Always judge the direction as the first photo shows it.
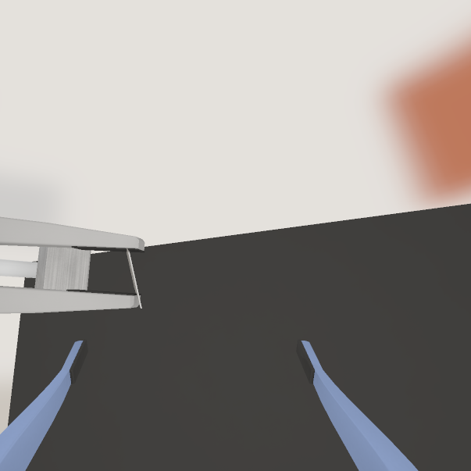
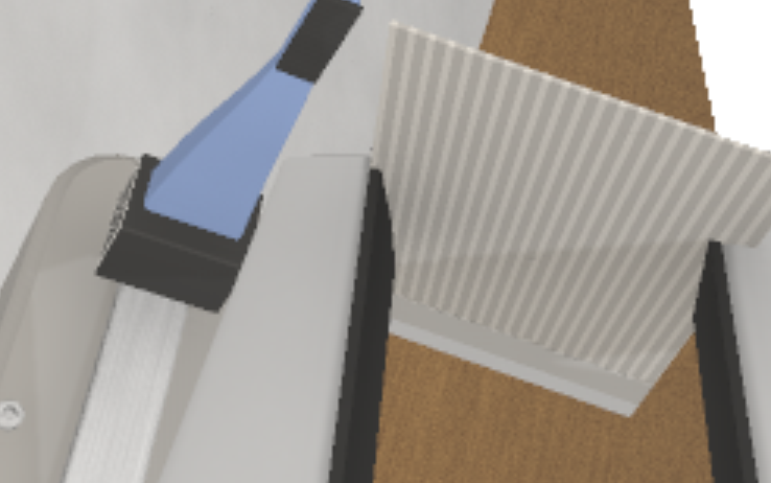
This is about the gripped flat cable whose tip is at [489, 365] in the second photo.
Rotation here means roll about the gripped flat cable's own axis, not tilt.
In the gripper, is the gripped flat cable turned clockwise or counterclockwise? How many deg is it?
counterclockwise, 17.6 degrees
